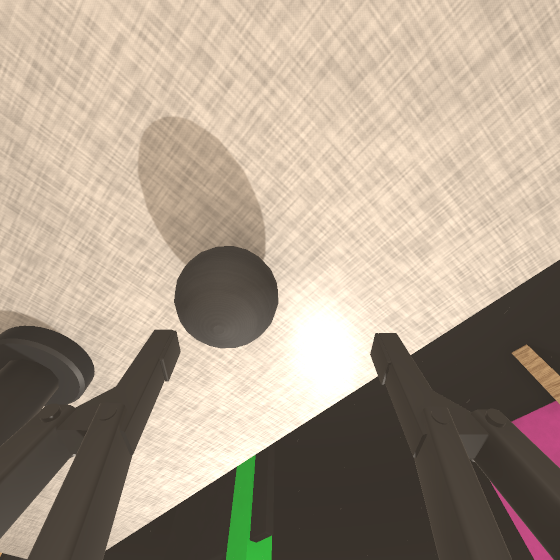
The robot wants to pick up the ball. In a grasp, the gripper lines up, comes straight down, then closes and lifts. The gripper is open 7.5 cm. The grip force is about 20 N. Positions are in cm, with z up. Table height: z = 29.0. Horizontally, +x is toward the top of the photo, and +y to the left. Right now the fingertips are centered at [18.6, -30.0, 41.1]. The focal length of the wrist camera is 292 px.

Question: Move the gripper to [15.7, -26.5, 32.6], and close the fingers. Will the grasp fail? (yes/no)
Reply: no

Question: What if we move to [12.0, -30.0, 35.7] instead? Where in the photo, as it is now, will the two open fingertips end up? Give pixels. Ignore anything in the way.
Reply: [220, 359] and [334, 360]

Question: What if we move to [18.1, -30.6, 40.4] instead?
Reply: [201, 338] and [380, 341]

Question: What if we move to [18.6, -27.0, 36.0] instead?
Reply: [151, 274] and [290, 277]

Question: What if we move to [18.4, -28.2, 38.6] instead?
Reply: [158, 307] and [319, 309]

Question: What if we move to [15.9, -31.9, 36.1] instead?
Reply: [245, 317] and [373, 319]

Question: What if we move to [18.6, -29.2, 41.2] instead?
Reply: [157, 342] and [352, 345]

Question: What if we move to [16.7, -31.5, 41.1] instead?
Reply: [224, 375] and [402, 377]
